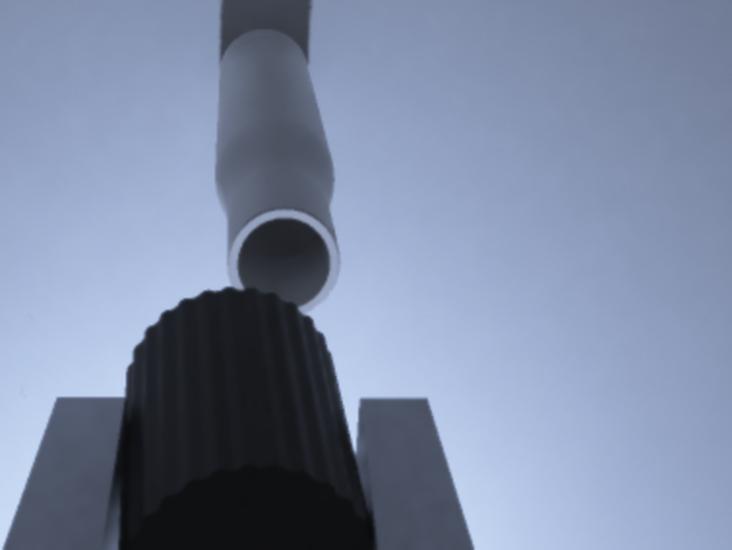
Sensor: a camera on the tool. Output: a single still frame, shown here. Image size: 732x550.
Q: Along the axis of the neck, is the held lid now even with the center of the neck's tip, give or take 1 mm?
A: no

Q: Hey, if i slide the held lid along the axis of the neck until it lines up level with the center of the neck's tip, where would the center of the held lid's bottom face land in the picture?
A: (231, 260)

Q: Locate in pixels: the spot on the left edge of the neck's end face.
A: (227, 267)

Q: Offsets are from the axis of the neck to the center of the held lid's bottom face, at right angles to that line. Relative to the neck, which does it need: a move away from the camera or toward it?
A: away

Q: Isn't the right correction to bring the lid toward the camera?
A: No

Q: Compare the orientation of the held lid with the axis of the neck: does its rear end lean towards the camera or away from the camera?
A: away

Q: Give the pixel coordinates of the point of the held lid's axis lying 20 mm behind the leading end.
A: (244, 533)

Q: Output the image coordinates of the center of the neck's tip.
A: (283, 263)

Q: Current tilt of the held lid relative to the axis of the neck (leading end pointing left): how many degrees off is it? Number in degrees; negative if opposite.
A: 3.0

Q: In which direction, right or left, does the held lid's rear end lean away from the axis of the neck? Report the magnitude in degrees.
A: right, 3.0°

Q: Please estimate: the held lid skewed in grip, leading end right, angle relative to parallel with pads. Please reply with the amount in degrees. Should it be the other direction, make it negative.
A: -4.5

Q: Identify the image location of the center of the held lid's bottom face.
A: (230, 383)

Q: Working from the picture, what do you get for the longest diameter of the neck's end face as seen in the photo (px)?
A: 114 px

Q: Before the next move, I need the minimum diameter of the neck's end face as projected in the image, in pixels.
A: 111 px

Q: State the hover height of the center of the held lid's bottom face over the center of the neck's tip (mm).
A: 31 mm

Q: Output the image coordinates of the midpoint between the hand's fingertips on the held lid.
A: (242, 427)

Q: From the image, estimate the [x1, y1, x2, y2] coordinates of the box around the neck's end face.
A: [227, 207, 340, 320]
